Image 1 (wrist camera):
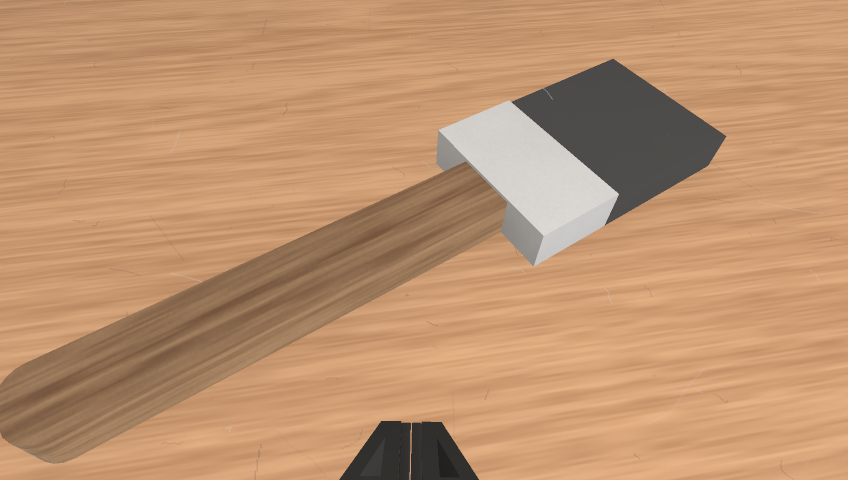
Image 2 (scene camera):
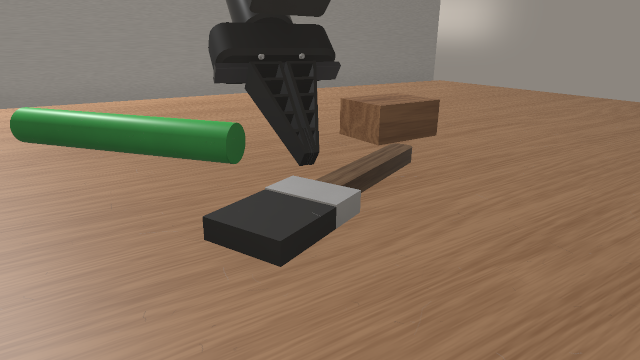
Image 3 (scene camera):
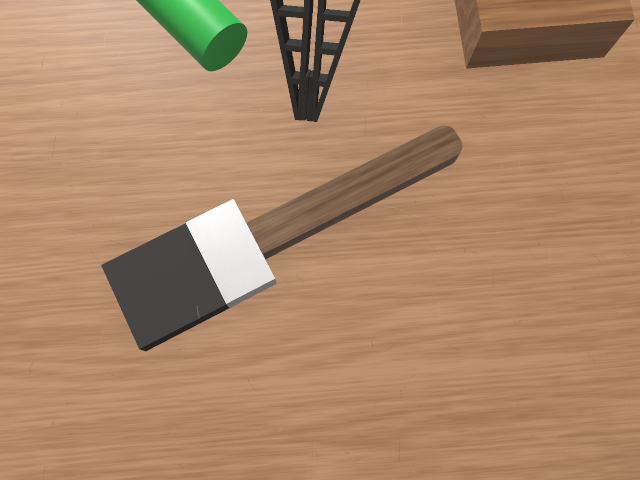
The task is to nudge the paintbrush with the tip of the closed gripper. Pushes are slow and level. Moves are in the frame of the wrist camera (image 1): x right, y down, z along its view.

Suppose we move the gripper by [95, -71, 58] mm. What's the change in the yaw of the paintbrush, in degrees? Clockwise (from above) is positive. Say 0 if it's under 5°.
0
